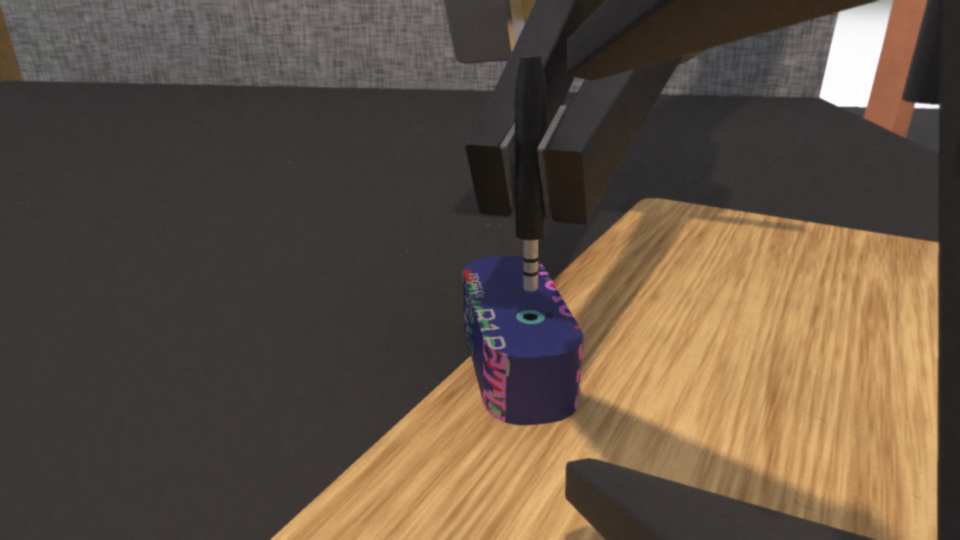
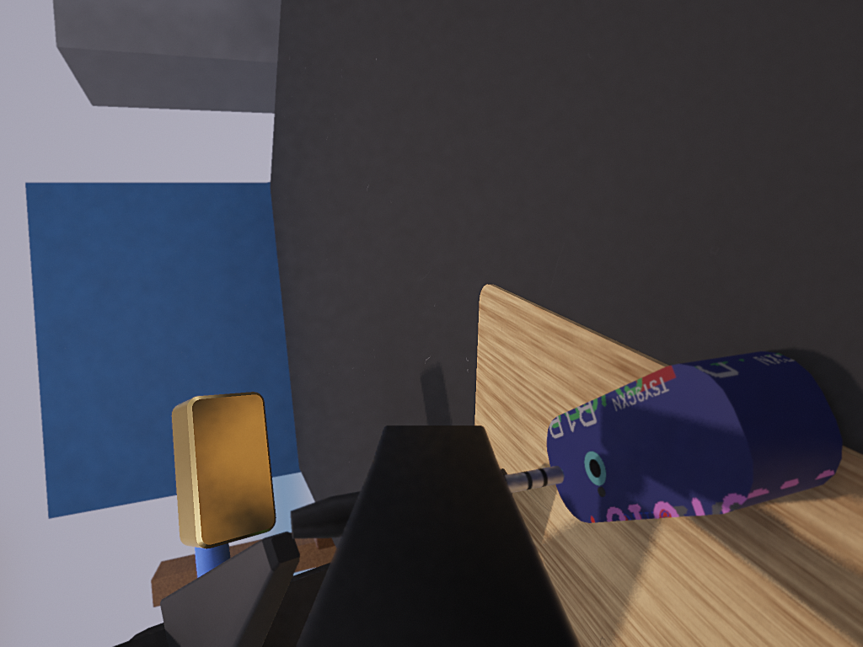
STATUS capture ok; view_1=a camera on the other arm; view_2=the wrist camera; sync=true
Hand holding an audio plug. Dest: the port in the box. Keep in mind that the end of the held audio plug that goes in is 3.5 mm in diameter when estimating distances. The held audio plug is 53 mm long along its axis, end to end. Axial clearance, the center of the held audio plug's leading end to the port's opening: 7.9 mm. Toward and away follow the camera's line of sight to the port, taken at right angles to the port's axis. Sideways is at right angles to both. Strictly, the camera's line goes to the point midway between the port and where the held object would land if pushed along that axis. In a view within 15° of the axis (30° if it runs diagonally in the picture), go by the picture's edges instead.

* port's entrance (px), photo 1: (530,317)
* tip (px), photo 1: (530,289)
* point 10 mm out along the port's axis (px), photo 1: (531,280)
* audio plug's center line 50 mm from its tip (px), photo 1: (530,73)
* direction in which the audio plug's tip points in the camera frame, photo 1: [0.03, 0.92, 0.40]
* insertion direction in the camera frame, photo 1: [0.00, 0.91, 0.42]
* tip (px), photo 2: (560,474)
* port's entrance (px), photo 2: (595,468)
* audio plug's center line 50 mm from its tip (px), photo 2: (312,520)
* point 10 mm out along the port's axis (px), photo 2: (553,477)
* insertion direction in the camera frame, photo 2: [0.94, -0.09, 0.33]
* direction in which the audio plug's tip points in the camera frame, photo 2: [0.94, -0.06, 0.34]
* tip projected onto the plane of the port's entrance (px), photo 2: (592,466)
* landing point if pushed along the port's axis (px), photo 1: (529,318)
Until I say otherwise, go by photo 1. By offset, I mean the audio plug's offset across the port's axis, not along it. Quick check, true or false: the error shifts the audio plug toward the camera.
True
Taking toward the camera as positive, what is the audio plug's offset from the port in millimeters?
0.7 mm
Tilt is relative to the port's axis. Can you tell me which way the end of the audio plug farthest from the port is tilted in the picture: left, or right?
Left
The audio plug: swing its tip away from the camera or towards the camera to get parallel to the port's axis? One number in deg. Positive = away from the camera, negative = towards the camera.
1
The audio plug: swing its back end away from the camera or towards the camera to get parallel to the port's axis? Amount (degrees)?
towards, 1°
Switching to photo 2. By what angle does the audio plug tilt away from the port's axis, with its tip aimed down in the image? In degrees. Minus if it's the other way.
2
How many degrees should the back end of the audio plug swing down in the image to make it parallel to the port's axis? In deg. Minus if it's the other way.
2
